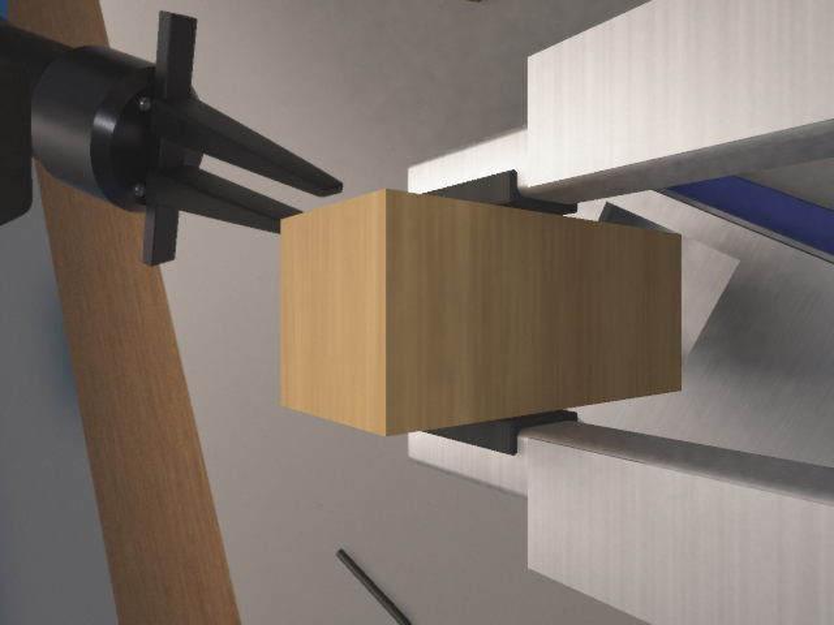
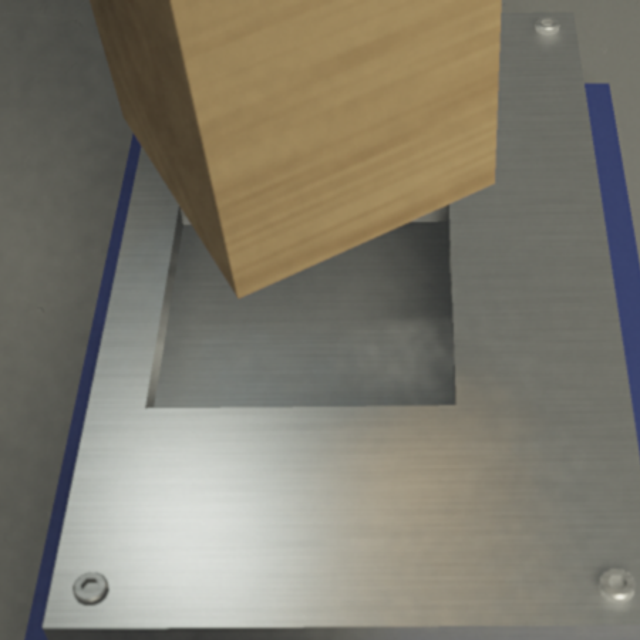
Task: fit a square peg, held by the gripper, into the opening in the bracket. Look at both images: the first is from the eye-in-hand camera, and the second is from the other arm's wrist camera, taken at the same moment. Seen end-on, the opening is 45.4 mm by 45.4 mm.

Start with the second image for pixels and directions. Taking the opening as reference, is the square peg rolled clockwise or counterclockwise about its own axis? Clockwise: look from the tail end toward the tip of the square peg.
Counterclockwise

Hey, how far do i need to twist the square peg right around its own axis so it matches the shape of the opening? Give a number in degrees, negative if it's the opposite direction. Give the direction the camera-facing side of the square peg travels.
-29.2

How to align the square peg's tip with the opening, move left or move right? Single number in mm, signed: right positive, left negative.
-1.6

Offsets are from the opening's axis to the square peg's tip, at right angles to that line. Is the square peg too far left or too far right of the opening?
right
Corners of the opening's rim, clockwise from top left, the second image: [179, 203], [449, 199], [456, 405], [144, 408]
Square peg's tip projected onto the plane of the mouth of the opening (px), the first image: [651, 306]
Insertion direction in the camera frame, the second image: [0.03, 0.64, 0.77]

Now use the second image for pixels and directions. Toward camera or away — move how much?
6.1 mm toward the camera.

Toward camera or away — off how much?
6.1 mm away from the camera.
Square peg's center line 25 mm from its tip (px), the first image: [555, 312]

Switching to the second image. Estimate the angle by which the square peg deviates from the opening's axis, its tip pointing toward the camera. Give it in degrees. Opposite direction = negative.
-6.7

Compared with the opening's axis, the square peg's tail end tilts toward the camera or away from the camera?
Toward
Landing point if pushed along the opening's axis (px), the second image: [314, 269]
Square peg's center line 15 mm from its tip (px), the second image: [292, 69]
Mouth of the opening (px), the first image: [635, 294]
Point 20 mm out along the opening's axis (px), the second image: [297, 198]

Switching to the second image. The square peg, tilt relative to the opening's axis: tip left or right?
Right

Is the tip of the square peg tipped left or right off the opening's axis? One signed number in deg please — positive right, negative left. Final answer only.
+1.9
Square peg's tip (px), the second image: [303, 149]
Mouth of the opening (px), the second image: [307, 296]

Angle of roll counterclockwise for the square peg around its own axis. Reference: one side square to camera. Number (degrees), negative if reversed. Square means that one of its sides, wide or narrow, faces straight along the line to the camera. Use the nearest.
+21.3
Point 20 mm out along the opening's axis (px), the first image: [603, 298]
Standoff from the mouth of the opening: 23.8 mm
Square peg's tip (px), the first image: [612, 312]
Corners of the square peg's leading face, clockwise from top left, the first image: [556, 247], [681, 234], [681, 390], [556, 377]
